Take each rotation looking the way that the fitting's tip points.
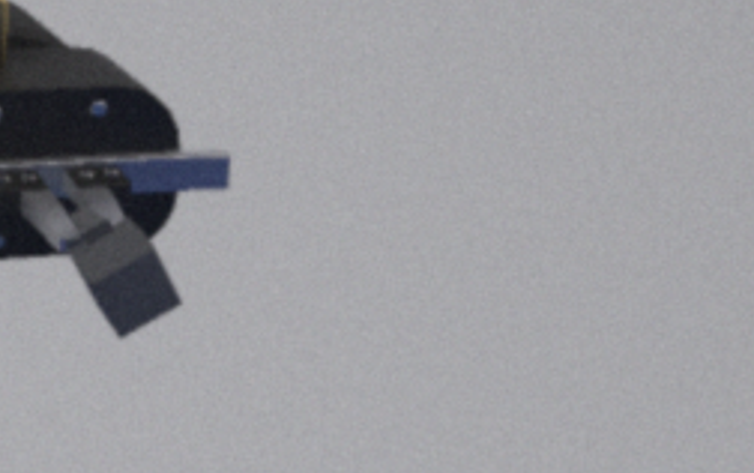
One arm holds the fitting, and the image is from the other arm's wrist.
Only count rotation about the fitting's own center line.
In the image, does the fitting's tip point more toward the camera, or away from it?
toward
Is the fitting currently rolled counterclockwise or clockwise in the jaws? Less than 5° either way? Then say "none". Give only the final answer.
clockwise
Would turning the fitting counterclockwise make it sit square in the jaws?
yes
